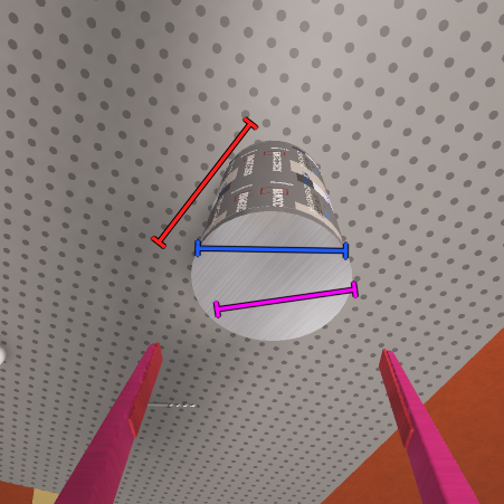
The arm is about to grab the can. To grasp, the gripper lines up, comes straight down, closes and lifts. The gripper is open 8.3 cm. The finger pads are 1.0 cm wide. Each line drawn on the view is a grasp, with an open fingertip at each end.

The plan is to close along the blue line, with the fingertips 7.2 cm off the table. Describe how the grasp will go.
It's held firmly, and lifts cleanly.
